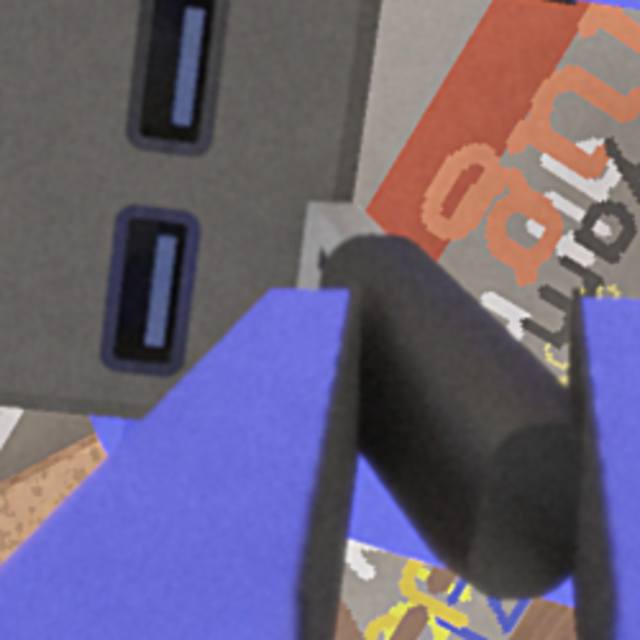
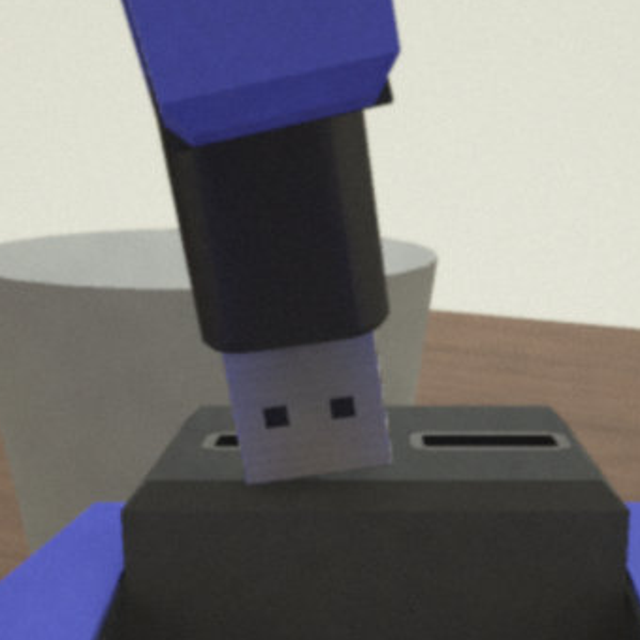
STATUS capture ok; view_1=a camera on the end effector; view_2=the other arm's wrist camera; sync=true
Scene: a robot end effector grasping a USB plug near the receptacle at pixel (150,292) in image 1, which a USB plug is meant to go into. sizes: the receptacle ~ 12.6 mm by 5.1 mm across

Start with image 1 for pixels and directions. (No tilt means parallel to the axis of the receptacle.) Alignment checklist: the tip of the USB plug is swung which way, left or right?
left
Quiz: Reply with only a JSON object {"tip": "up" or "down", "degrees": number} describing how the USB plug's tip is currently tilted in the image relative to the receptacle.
{"tip": "up", "degrees": 9.2}
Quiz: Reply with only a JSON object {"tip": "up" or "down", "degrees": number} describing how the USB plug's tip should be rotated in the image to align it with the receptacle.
{"tip": "down", "degrees": 9.2}
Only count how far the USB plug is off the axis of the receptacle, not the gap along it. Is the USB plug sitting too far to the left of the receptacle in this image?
No
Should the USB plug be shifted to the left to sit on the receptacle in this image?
Yes
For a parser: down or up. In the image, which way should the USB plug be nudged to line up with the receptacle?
down
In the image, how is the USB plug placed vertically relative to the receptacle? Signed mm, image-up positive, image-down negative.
+1.8 mm
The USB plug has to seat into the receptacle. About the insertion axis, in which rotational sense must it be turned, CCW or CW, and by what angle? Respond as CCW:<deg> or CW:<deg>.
CW:2.1
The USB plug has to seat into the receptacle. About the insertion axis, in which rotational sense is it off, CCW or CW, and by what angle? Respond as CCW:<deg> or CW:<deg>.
CCW:2.1
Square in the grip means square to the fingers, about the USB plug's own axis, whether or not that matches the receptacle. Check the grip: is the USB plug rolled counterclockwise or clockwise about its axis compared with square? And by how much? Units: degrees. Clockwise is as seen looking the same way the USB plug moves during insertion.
Clockwise, 8.1°
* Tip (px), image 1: [324, 268]
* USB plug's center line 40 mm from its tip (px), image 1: [498, 471]
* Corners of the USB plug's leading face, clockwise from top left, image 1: [308, 201], [358, 203], [339, 333], [290, 332]
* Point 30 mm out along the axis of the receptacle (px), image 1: [149, 380]
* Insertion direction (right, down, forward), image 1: [-0.18, -0.23, 0.96]
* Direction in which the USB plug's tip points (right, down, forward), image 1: [-0.36, -0.37, 0.86]
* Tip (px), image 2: [319, 464]
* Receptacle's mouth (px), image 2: [283, 441]
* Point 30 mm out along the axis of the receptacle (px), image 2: [276, 105]
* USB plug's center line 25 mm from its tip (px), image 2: [268, 158]
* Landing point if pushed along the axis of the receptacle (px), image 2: [320, 479]
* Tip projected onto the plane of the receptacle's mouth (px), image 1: [322, 265]
